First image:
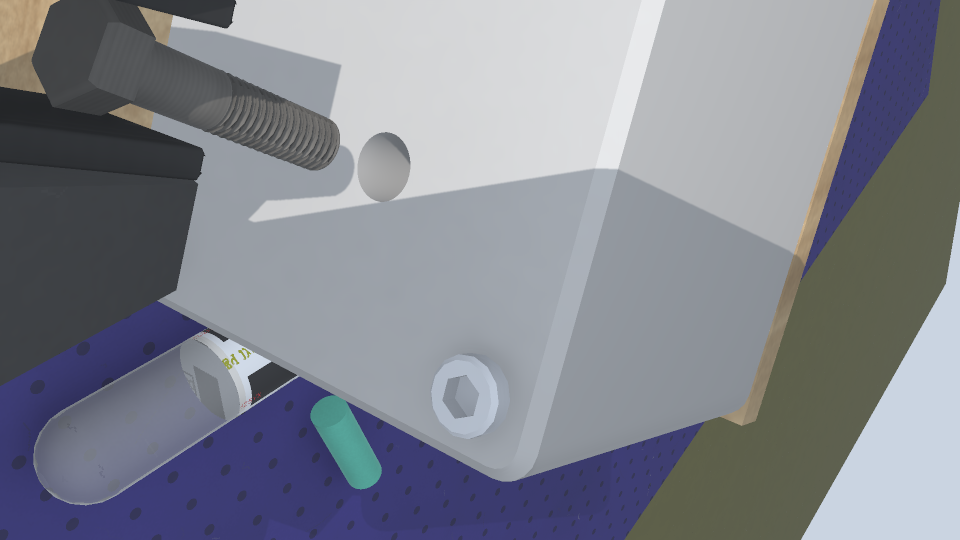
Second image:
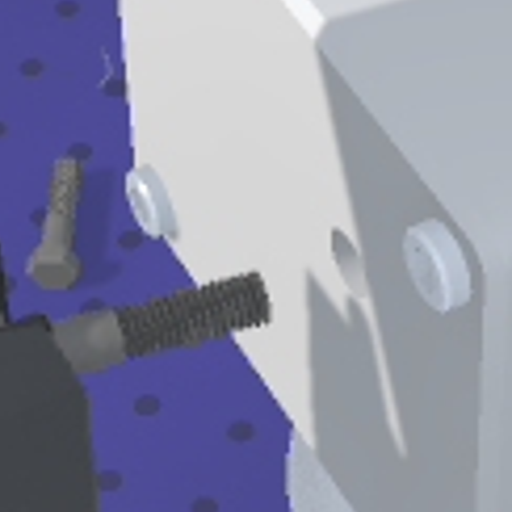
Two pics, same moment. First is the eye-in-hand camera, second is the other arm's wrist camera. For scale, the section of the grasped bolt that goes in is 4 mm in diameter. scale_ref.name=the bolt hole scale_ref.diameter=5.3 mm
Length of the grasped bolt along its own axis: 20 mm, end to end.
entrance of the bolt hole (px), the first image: (383, 167)
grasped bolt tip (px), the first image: (319, 144)
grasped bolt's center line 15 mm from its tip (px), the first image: (150, 75)
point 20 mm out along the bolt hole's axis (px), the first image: (161, 137)
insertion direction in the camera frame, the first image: [0.57, 0.00, 0.82]
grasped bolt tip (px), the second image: (263, 296)
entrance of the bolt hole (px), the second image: (348, 263)
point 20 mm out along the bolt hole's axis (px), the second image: (87, 373)
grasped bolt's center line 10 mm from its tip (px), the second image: (123, 333)
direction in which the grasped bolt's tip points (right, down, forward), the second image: [0.94, -0.25, 0.22]
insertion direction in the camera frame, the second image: [0.87, -0.38, 0.31]
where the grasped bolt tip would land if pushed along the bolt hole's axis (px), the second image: (342, 263)
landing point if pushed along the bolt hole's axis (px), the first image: (378, 153)
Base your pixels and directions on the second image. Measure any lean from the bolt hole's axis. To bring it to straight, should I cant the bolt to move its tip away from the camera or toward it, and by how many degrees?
Tip away from the camera, 6°
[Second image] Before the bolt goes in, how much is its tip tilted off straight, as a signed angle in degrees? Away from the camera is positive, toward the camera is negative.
-6°
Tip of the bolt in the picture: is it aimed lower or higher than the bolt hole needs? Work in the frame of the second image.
lower
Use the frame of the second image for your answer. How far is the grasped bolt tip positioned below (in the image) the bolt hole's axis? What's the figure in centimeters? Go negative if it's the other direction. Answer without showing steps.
-0.02
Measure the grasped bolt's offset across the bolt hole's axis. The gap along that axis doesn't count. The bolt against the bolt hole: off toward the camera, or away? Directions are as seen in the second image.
away
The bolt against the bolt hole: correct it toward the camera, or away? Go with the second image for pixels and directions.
toward the camera
